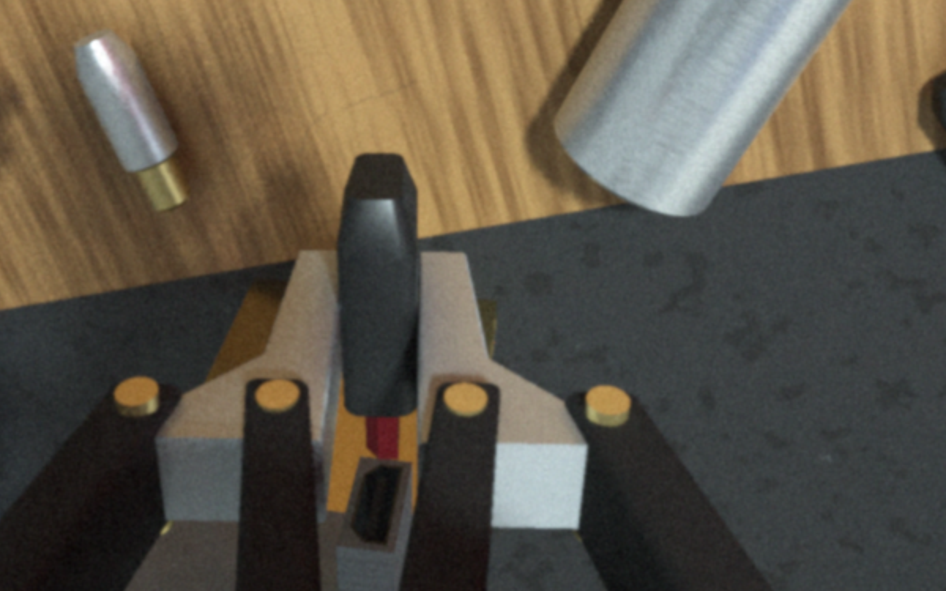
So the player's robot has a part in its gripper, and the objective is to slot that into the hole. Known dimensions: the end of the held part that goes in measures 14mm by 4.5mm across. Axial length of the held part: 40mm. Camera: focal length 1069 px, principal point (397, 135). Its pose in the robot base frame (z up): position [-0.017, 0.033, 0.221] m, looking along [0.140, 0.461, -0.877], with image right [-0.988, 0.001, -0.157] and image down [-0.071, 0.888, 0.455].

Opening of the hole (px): (376, 502)
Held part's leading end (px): (383, 424)
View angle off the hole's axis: 43.6°
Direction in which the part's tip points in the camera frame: [0.01, 0.89, 0.46]
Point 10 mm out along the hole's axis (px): (375, 451)
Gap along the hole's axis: 16.7 mm
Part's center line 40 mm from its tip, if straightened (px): (381, 176)
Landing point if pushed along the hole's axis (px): (384, 510)
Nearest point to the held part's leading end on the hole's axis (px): (375, 416)
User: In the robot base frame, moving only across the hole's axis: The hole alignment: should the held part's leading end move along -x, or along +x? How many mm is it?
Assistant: +x, 1.5 mm
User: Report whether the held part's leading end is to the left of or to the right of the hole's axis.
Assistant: Right
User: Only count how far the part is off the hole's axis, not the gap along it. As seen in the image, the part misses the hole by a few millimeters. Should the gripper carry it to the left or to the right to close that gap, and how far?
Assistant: To the left, 1.2 mm
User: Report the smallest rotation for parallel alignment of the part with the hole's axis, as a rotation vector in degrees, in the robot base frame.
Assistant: [0, 0, -1]
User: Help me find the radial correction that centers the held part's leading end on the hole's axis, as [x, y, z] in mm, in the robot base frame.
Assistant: [1.5, 0.0, -1.4]
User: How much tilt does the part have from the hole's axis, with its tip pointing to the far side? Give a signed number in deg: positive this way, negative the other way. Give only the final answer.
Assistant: 0.2
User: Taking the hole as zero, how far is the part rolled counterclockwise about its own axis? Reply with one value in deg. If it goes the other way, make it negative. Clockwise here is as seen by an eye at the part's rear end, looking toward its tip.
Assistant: 7.7
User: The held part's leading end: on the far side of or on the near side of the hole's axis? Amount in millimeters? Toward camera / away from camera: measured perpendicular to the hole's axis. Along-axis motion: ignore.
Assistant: Near side, 1.6 mm
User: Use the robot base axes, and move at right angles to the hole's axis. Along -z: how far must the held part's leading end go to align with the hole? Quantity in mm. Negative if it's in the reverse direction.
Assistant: 1.4
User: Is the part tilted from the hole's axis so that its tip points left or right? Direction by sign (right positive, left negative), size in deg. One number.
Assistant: 0.6
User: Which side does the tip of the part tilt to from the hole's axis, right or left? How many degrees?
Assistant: Right, 0.6°
